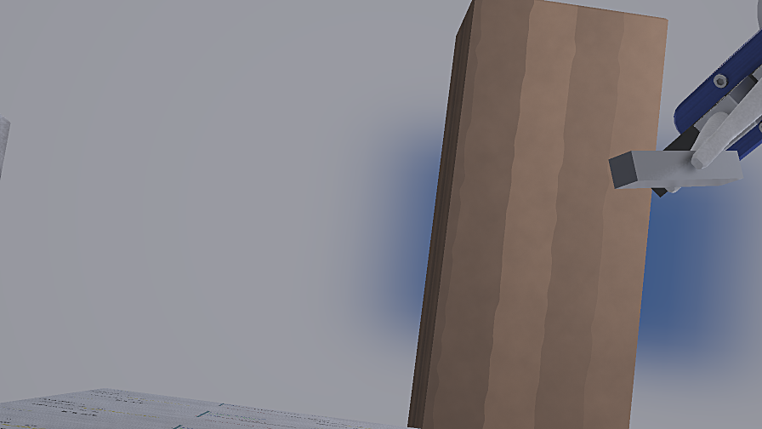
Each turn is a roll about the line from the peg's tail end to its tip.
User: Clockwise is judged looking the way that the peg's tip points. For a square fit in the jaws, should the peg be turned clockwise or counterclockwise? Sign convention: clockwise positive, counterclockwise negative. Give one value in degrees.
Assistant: +17
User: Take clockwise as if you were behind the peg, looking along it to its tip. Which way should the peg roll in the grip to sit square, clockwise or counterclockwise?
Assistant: Clockwise
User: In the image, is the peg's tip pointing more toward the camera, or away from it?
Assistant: Toward
